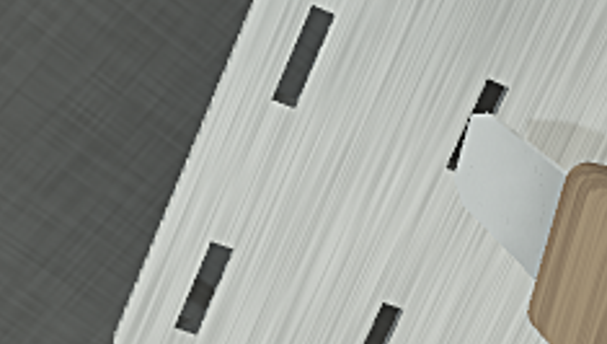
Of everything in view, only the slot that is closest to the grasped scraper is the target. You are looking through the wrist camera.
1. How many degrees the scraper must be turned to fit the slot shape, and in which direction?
7° clockwise

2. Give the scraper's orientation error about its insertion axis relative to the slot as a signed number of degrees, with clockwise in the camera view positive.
-7°

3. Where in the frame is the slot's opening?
(477, 128)

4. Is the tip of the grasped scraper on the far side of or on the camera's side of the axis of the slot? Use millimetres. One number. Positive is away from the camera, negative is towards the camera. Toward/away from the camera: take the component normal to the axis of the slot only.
-3.4

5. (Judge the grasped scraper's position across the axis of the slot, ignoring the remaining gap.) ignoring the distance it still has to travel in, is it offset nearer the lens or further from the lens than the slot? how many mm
nearer the lens, 3.4 mm

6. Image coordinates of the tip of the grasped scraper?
(464, 146)

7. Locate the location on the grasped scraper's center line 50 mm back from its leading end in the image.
(571, 244)

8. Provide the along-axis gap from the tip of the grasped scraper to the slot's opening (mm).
18.8 mm

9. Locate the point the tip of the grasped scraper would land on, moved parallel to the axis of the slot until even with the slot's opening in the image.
(462, 110)

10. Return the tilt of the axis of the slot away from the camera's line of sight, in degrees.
19°

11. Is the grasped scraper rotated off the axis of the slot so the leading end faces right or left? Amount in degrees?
Left, 16°

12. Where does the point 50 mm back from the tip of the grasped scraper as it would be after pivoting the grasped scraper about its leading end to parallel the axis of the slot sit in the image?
(470, 275)

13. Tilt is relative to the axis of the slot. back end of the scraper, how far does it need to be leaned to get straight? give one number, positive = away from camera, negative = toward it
+3°

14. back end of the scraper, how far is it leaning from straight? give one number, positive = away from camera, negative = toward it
-3°
